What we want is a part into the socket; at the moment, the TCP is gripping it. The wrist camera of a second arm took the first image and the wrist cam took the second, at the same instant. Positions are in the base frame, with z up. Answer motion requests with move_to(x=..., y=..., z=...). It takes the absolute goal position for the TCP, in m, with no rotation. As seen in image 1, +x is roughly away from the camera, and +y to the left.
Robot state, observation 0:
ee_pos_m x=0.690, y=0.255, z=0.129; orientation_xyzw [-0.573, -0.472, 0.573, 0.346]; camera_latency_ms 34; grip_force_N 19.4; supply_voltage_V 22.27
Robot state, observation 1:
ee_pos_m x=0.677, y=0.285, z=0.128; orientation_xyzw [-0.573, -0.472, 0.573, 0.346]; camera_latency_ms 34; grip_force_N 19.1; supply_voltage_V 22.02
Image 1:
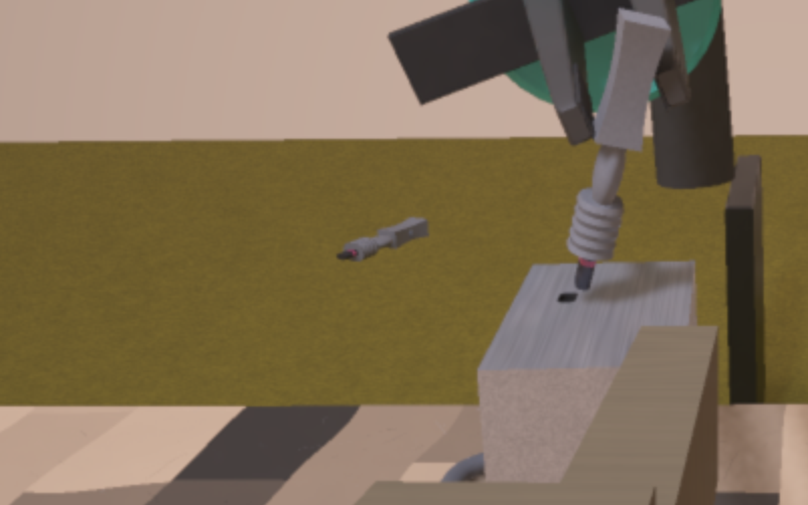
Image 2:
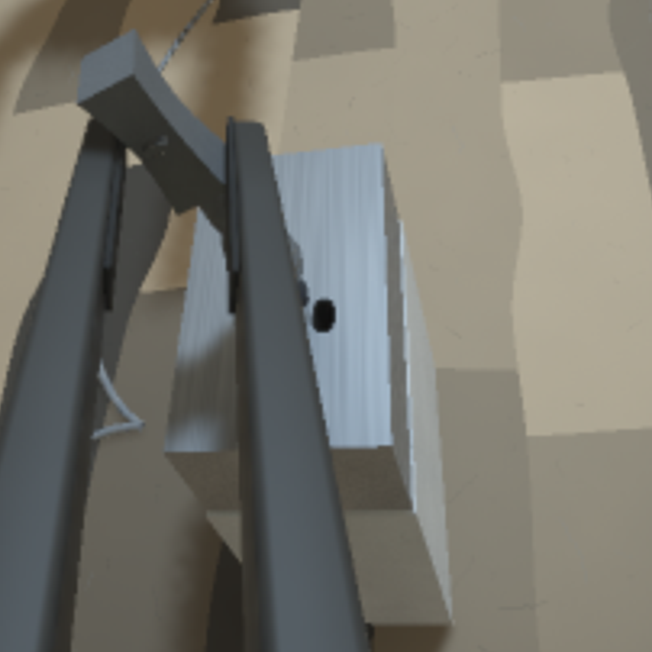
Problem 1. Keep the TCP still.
move_to(x=0.677, y=0.285, z=0.128)
